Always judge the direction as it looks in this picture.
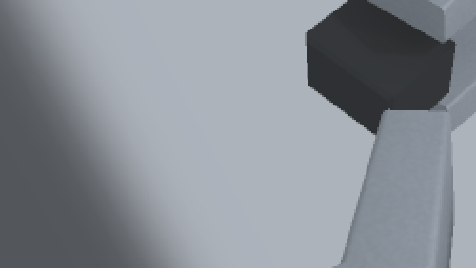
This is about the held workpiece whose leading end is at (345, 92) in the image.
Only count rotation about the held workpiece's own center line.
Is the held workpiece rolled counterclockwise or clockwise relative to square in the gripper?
Clockwise
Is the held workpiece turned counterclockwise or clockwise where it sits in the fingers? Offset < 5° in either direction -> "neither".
Clockwise
